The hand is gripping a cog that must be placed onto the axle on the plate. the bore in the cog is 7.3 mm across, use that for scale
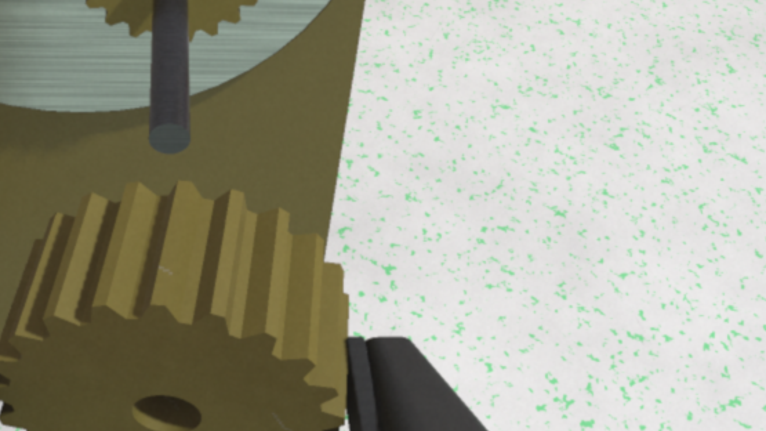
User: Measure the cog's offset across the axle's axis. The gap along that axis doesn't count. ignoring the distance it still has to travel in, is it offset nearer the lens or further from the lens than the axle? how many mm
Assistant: nearer the lens, 9.3 mm
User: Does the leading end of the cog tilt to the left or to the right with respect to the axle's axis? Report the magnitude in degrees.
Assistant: 9° right
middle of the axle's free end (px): (169, 139)
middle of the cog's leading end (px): (189, 292)
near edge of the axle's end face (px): (169, 123)
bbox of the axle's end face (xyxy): [148, 123, 190, 153]
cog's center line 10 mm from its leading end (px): (175, 366)
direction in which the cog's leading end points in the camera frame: [0.06, -0.67, 0.74]
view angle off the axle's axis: 43°
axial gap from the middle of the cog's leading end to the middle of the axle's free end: 36.0 mm
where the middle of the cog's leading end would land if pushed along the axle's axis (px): (186, 91)
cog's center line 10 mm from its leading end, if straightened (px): (190, 366)
